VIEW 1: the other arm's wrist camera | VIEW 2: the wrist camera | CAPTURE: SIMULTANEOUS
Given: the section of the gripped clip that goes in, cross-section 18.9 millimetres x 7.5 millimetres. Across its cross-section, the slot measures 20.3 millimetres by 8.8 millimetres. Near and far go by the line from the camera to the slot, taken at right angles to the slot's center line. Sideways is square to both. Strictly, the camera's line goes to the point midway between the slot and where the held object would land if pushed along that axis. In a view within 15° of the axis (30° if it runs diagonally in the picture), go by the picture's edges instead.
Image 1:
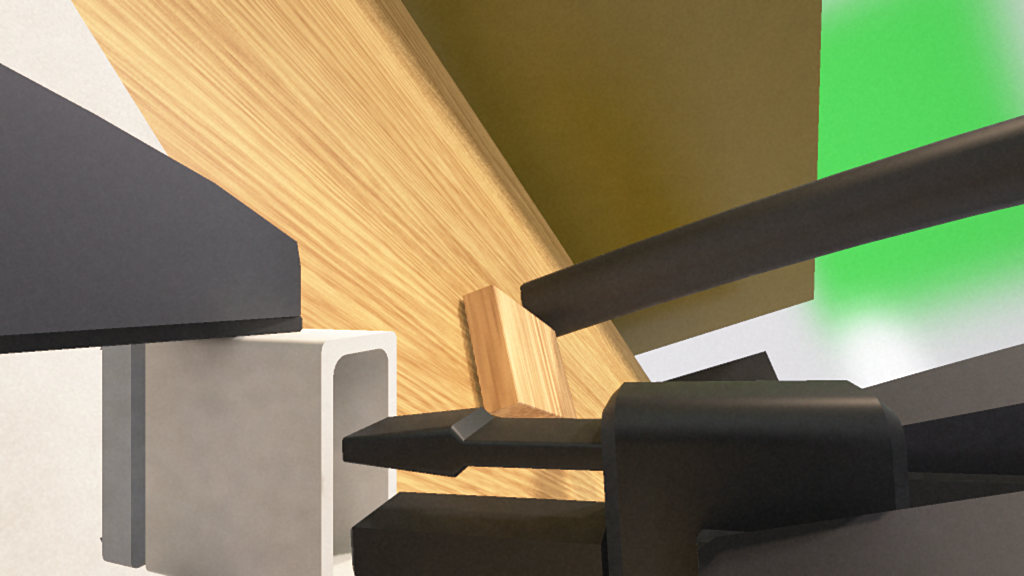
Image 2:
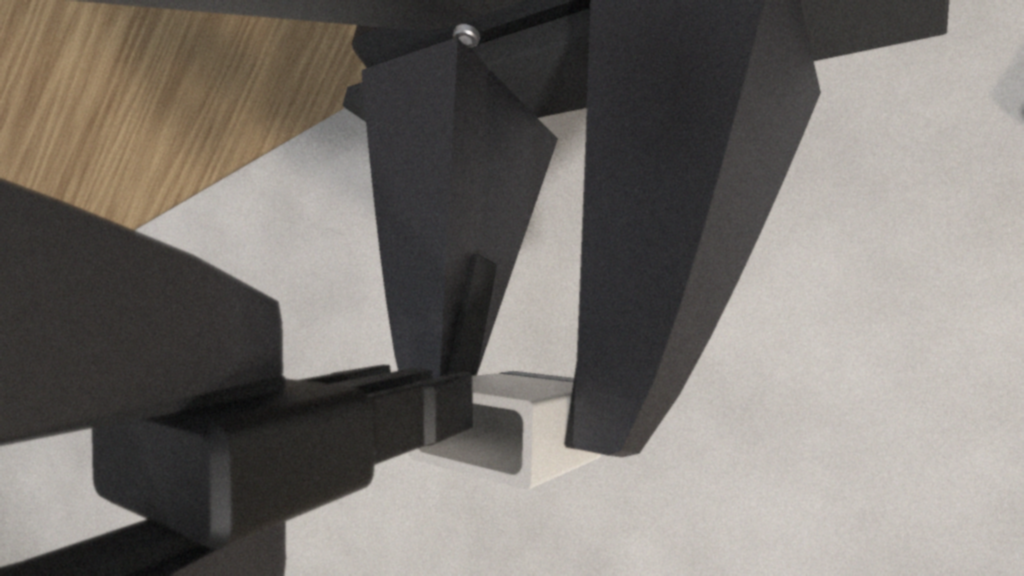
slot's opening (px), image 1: (363, 459)
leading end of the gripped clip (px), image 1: (373, 530)
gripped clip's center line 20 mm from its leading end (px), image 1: (622, 548)
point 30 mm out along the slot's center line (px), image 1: (700, 500)
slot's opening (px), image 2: (465, 432)
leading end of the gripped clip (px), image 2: (424, 394)
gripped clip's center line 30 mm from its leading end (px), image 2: (217, 449)
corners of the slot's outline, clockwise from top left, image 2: (417, 393), (523, 411), (521, 477), (415, 450)
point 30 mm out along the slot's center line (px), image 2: (273, 482)
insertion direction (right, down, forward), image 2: [0.58, 0.04, 0.81]
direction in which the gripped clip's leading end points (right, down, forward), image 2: [0.54, -0.02, 0.84]
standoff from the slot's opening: 5 mm
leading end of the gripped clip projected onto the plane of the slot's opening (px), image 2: (447, 390)
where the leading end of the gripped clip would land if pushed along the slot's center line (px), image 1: (323, 522)
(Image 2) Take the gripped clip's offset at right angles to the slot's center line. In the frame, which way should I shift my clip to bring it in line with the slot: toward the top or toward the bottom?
bottom
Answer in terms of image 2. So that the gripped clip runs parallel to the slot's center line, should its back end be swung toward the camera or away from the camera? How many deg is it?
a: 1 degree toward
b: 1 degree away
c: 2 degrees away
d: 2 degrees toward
c
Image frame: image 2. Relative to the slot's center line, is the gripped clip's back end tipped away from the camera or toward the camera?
toward
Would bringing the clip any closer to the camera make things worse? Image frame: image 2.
No
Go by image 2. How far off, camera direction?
2 mm too far from the camera.
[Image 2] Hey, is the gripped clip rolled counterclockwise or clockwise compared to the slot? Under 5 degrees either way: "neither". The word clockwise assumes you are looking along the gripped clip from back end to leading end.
neither
